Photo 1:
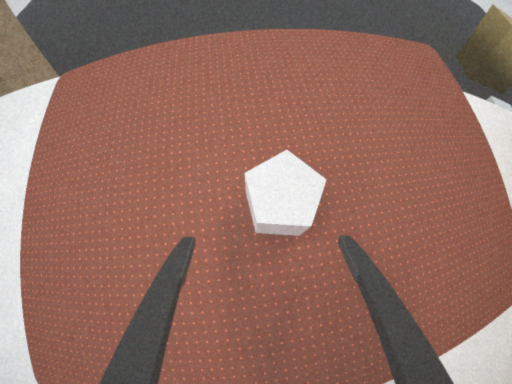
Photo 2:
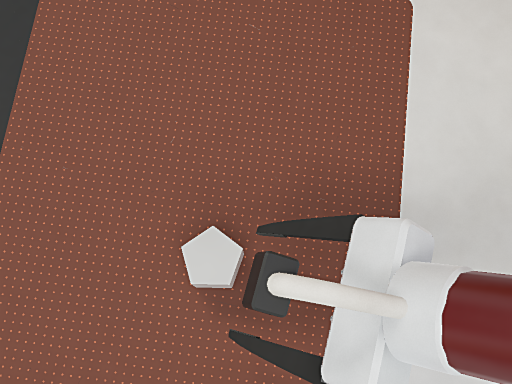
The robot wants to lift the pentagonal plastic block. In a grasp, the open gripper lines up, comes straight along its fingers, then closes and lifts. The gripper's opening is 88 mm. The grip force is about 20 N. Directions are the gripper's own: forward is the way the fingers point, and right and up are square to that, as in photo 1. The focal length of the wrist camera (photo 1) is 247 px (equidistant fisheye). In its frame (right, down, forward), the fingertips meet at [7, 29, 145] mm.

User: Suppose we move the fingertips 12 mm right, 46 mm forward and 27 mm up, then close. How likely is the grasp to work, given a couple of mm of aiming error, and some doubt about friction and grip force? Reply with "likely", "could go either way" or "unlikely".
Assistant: could go either way
